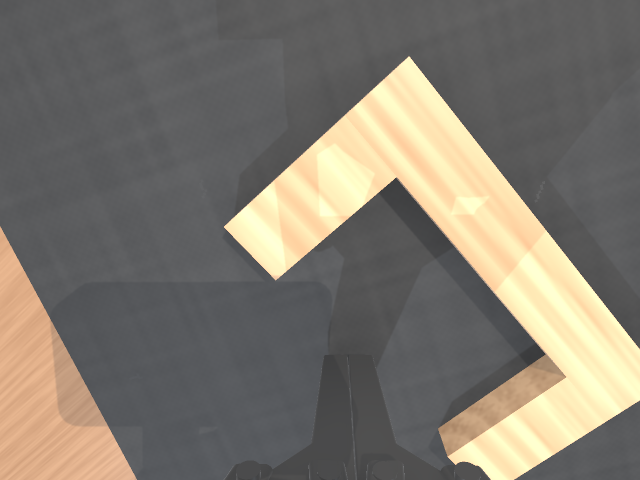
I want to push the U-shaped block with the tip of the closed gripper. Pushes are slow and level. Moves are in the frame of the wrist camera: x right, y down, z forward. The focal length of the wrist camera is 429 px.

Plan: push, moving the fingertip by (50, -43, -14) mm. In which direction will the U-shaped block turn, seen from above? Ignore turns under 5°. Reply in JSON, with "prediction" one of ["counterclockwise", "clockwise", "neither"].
{"prediction": "neither"}

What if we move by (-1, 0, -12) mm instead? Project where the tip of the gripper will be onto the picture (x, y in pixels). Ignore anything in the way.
(346, 389)
